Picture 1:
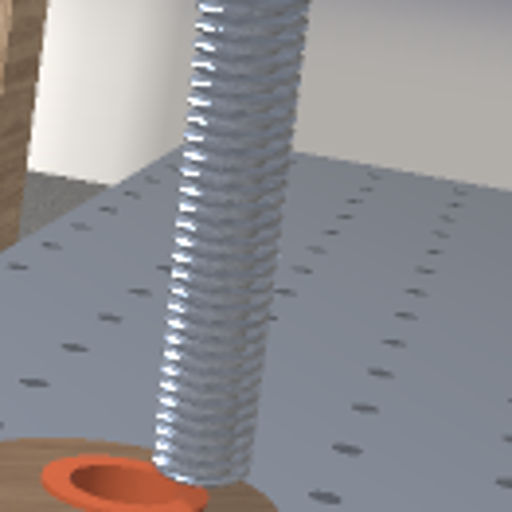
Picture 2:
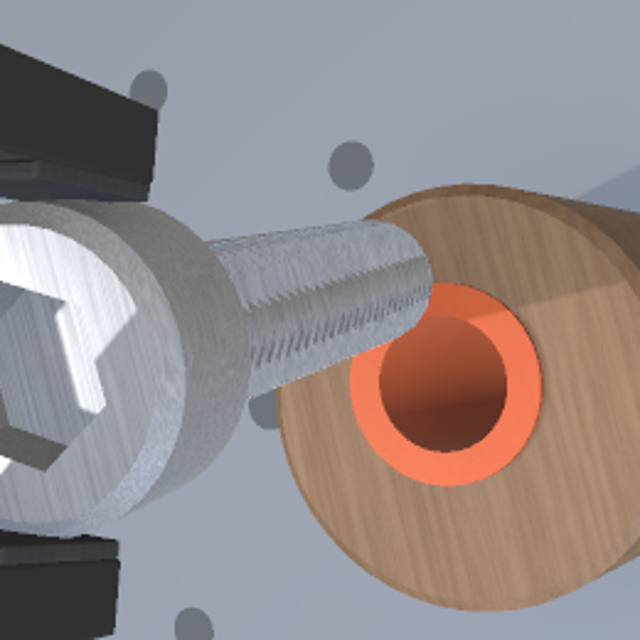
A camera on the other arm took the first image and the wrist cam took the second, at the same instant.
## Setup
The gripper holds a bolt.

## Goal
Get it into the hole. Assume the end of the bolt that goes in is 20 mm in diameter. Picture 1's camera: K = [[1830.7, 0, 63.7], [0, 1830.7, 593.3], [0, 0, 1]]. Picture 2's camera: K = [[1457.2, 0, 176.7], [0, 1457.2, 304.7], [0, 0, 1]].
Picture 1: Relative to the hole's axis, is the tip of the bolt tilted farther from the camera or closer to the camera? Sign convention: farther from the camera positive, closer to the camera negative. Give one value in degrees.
9.4

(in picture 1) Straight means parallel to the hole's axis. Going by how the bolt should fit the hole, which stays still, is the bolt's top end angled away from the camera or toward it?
The top end is angled 9.4 degrees toward the camera.

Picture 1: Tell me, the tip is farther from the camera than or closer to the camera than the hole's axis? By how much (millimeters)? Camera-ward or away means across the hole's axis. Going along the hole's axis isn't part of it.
Farther, 13.8 mm

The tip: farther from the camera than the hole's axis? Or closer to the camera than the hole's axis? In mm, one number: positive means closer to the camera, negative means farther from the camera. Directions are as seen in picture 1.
-13.8
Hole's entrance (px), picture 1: (125, 484)
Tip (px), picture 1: (201, 465)
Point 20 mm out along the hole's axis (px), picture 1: (141, 383)
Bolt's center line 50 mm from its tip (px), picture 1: (229, 221)
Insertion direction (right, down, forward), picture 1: [-0.14, 0.91, 0.38]
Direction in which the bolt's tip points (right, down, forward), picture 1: [-0.06, 0.85, 0.53]
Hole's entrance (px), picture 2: (441, 384)
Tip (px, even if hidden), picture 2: (374, 280)
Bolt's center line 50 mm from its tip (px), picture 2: (264, 309)
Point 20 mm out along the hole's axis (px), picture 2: (388, 390)
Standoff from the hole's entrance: 1.7 mm
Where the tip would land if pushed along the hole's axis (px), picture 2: (378, 280)
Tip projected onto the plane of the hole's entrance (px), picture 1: (200, 473)

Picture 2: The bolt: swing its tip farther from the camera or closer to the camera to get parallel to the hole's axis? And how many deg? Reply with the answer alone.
Closer, 8.2°

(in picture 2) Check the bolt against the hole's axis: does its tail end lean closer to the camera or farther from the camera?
Closer

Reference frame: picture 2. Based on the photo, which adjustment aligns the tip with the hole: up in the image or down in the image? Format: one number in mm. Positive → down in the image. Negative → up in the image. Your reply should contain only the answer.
16.9

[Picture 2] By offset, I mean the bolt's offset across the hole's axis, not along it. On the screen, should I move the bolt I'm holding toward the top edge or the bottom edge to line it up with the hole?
bottom
